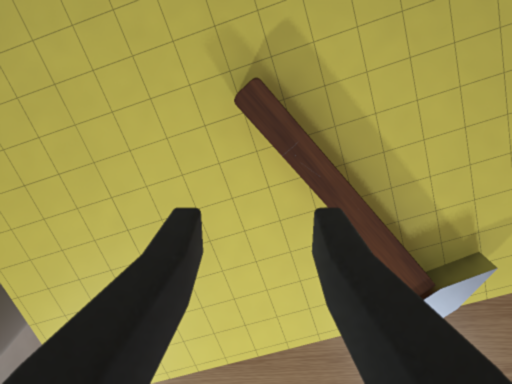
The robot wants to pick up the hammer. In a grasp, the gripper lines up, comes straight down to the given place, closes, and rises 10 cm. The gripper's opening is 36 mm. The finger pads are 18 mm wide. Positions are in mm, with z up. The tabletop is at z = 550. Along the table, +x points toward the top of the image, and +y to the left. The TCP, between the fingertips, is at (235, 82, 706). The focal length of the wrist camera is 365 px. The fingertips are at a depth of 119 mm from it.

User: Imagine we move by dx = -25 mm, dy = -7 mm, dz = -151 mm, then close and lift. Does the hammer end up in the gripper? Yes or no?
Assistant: No
